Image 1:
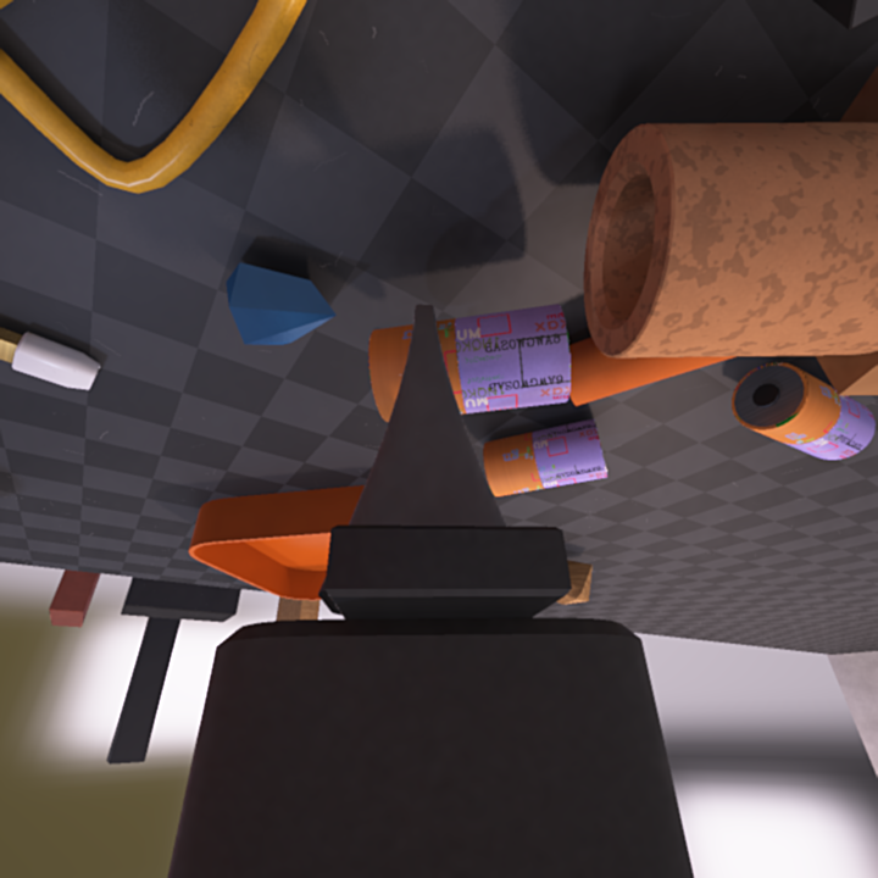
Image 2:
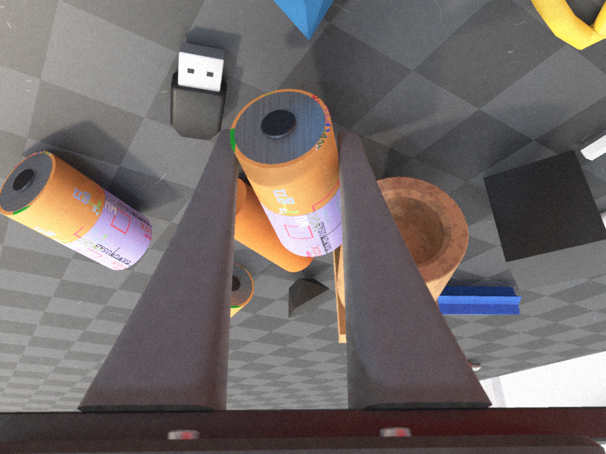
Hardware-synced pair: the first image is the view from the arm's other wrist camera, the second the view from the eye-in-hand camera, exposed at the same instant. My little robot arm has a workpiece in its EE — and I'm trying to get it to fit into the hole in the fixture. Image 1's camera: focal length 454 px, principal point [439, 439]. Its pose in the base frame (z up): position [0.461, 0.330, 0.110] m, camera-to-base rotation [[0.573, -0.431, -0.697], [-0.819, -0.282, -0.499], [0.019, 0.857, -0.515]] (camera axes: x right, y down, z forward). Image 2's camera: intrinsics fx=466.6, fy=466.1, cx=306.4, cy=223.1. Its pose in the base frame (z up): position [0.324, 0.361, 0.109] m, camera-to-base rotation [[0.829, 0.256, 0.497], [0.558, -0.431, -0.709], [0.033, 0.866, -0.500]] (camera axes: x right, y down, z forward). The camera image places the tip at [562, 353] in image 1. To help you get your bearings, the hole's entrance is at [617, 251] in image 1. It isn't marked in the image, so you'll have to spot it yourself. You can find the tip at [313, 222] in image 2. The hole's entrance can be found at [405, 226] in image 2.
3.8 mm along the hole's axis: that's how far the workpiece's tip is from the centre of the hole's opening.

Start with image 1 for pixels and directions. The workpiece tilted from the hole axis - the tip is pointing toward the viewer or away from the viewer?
Toward
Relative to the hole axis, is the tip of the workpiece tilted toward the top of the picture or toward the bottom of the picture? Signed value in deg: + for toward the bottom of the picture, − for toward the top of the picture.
-7.2
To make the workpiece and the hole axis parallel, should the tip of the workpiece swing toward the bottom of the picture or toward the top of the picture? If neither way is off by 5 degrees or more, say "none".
Down
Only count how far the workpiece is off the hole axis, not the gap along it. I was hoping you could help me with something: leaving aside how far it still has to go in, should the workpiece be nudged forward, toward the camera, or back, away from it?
forward
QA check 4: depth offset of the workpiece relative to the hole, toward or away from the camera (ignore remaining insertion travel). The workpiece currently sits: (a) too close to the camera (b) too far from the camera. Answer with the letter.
b
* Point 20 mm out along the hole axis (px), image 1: [521, 252]
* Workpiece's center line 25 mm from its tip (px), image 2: [299, 182]
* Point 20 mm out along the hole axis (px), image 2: [416, 195]
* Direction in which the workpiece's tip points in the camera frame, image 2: [0.19, 0.48, 0.86]
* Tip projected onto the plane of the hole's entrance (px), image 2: [313, 228]
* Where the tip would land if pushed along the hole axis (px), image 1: [576, 353]
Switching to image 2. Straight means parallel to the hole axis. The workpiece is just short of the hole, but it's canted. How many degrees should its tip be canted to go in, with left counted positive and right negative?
+9.5°
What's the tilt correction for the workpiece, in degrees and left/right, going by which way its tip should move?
9.5° left
